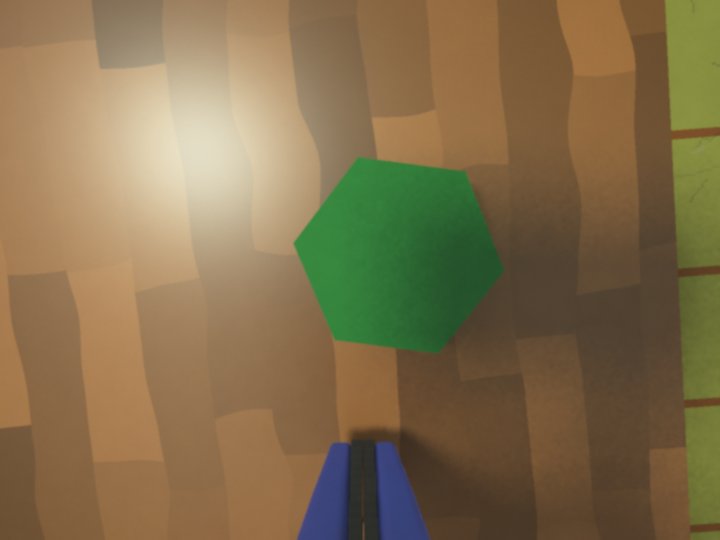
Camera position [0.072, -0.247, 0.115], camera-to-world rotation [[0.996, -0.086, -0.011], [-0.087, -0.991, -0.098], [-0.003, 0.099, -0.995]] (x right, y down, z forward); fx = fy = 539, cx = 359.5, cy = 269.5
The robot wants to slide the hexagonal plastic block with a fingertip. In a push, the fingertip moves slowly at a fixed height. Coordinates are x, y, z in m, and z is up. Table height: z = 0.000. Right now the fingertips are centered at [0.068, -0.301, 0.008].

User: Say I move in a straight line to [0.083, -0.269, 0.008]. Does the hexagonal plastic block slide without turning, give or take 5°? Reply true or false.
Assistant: false

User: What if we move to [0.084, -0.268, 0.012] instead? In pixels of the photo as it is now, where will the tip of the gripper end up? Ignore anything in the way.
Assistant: [429, 316]
